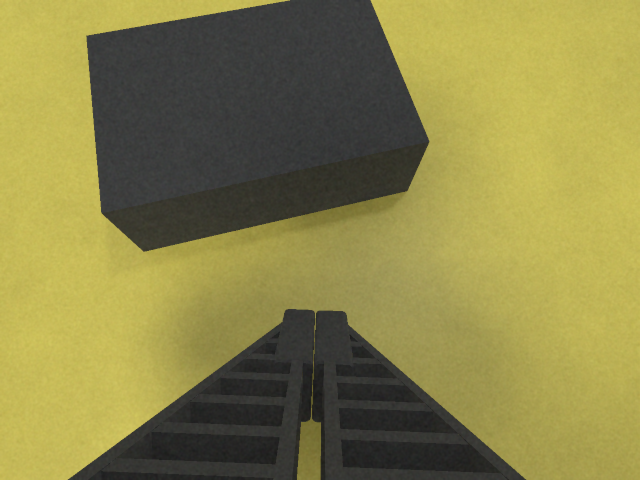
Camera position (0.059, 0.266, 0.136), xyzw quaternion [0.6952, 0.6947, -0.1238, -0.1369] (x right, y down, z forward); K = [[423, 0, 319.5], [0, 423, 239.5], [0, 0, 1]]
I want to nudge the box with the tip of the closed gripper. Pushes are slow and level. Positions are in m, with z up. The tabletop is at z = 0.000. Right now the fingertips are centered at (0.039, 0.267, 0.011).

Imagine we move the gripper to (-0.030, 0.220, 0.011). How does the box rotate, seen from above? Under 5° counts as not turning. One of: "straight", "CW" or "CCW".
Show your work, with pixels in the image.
The push goes from (314, 334) to (181, 132).
In the image, it goes mostly up.
The center of mass is at (256, 117). Projected to the push's height, it's at (257, 126).
The push's line passes left of the center of mass.
Pushing up, left of the center of mass, turns it clockwise.
Answer: CW
